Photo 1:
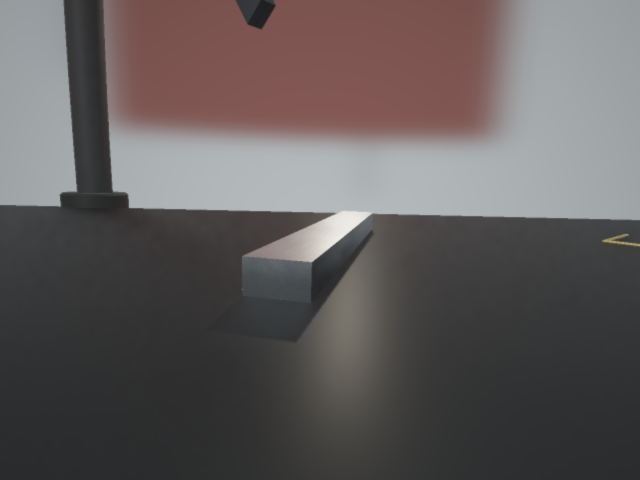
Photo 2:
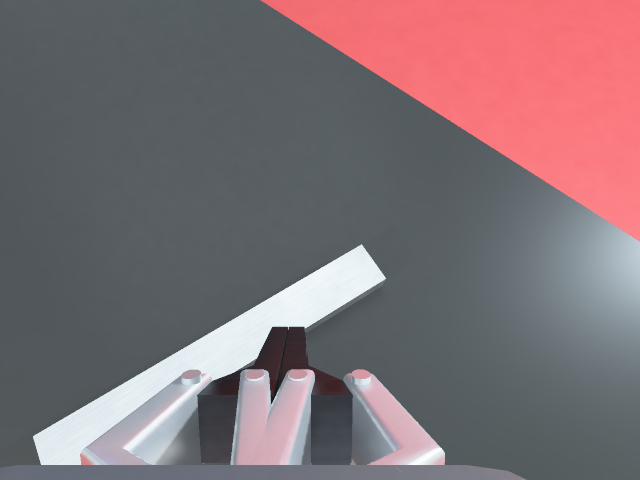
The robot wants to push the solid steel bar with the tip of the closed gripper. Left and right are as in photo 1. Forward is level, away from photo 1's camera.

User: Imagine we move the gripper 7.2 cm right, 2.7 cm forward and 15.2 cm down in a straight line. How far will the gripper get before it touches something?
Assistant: About 14.2 cm
